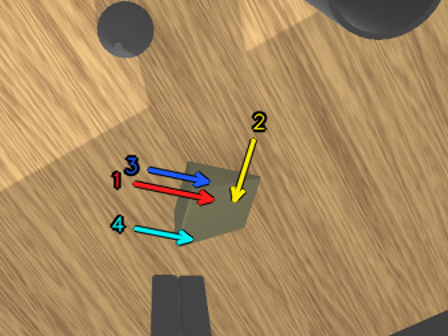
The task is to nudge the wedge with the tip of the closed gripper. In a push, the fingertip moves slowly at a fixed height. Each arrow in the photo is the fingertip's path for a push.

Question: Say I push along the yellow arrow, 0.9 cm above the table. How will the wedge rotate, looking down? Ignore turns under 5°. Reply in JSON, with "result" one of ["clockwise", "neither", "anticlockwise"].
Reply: {"result": "clockwise"}
